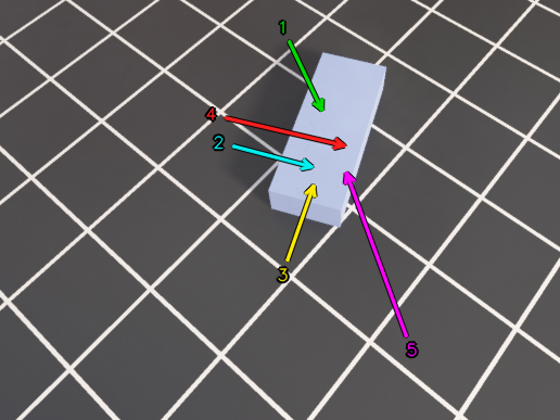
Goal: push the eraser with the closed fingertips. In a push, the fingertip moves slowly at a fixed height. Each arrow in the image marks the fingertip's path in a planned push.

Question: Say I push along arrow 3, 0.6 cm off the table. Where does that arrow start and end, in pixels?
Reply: From (287, 260) to (313, 186)

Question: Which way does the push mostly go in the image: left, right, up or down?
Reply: up

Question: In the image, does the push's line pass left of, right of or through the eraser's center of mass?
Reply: Through it

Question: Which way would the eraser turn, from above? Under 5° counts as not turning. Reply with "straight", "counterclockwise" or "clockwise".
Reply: straight
